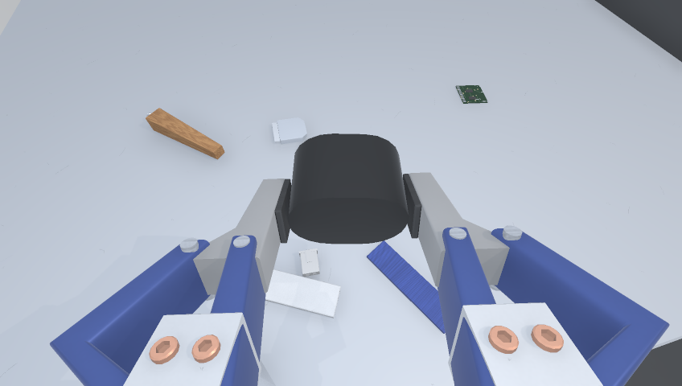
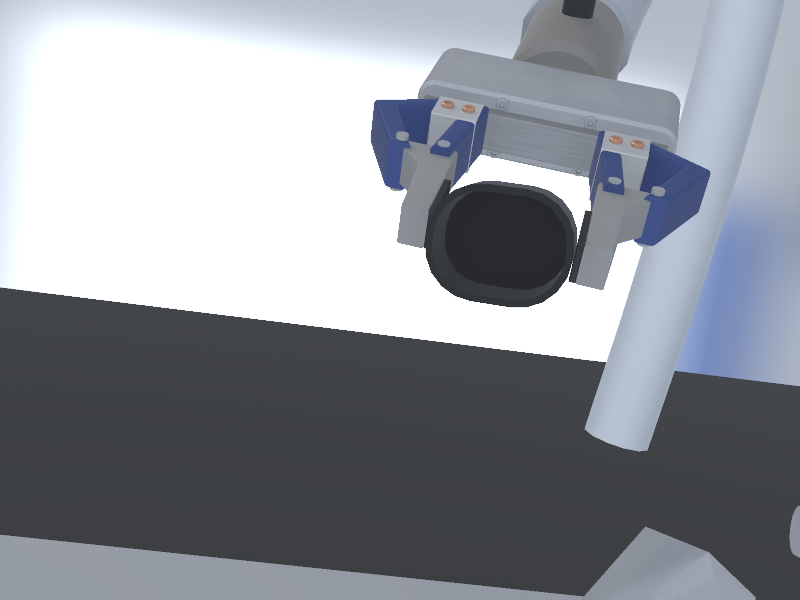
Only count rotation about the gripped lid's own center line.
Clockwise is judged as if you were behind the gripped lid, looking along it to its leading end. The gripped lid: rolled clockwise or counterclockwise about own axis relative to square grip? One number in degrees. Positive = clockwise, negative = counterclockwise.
4
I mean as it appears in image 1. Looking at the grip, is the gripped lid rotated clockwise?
Yes
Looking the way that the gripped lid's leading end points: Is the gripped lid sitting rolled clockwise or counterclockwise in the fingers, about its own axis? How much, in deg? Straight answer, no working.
4° clockwise
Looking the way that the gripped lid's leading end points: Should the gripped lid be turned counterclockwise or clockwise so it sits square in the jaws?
Counterclockwise
